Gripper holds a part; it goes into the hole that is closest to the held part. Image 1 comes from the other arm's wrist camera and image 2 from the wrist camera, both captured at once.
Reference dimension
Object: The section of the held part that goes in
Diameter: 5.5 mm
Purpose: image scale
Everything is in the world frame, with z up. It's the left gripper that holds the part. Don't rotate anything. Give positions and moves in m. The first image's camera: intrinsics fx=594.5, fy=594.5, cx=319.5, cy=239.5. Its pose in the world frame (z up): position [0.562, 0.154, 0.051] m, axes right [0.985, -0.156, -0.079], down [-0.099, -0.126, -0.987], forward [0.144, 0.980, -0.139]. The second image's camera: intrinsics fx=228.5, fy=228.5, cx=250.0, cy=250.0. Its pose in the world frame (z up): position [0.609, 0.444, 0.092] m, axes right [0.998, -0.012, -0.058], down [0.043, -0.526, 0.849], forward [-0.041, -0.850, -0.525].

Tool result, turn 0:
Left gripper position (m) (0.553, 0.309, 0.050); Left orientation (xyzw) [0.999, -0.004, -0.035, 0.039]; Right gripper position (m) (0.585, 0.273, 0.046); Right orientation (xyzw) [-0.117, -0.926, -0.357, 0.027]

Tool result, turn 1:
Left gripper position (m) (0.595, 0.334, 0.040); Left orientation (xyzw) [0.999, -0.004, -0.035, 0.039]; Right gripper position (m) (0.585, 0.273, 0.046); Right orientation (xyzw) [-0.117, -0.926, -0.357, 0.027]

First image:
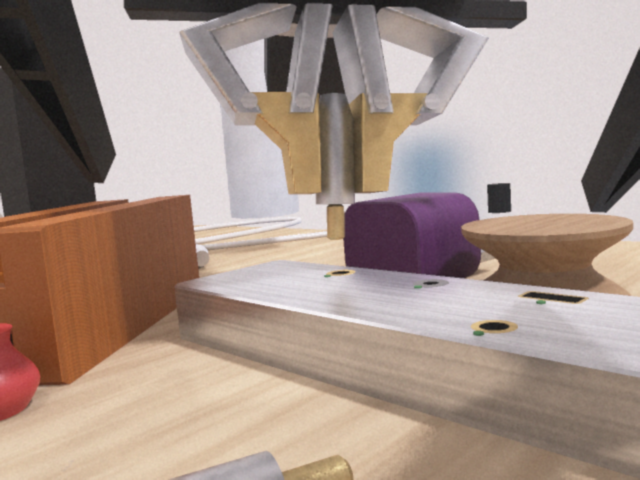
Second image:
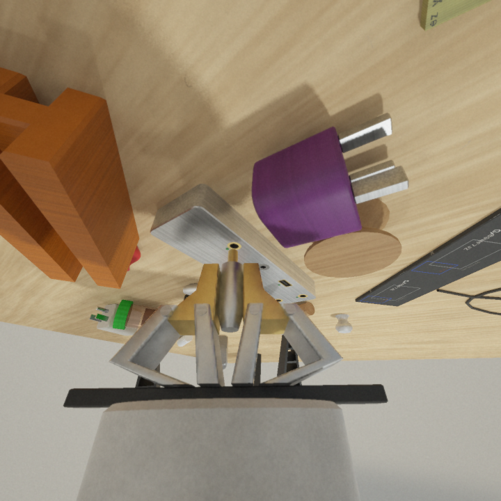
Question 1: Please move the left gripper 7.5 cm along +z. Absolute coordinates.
(0.595, 0.334, 0.115)
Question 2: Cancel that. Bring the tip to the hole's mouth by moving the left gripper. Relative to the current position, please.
(-0.001, -0.009, -0.009)
